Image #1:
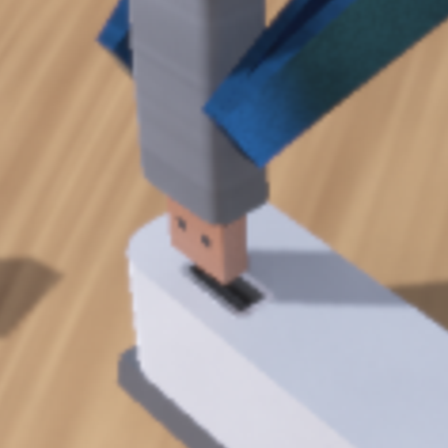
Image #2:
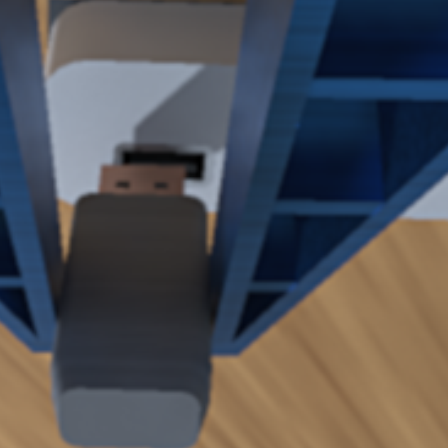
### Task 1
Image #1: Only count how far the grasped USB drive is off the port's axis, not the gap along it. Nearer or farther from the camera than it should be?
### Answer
farther

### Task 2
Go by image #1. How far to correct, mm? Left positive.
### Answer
-2.2 mm

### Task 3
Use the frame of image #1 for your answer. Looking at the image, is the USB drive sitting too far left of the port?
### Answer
Yes

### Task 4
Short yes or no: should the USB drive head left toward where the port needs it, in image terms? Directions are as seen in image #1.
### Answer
No
